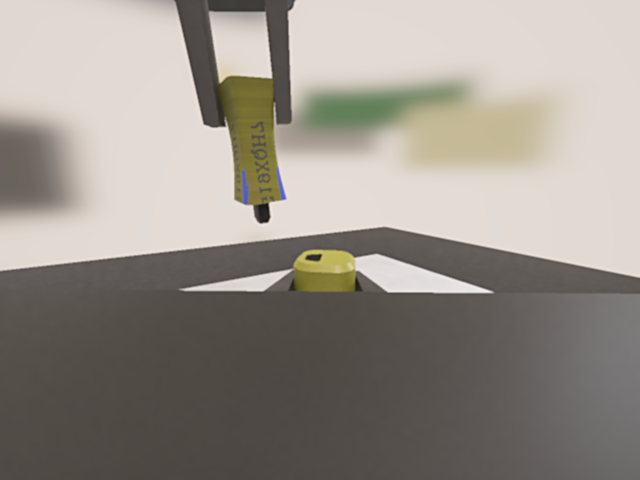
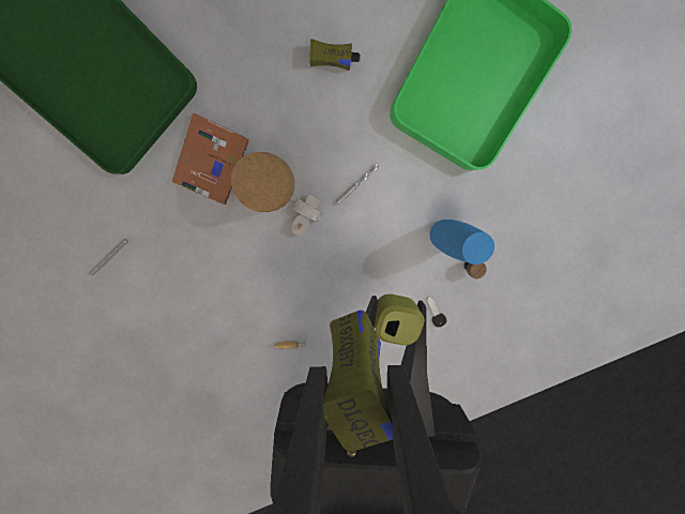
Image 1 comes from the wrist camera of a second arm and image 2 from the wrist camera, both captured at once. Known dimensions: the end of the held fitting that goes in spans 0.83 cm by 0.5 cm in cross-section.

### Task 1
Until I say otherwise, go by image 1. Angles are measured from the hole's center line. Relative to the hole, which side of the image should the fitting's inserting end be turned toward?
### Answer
Left
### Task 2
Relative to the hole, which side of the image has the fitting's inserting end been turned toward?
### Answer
Right
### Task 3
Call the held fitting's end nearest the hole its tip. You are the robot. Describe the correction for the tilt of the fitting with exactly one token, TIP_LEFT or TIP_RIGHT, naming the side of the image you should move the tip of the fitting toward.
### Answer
TIP_LEFT
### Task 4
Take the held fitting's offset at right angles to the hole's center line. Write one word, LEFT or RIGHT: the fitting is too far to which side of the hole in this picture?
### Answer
LEFT
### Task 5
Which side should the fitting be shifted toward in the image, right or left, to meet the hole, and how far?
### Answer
Right, 20 mm
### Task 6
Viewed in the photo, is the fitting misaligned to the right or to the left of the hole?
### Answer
Left
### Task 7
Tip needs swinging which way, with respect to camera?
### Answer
Toward the camera.
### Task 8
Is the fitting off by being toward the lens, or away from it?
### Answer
Away from the lens, 11 mm.
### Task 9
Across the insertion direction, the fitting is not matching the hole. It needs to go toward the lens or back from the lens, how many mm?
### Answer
Toward the lens, 11 mm.
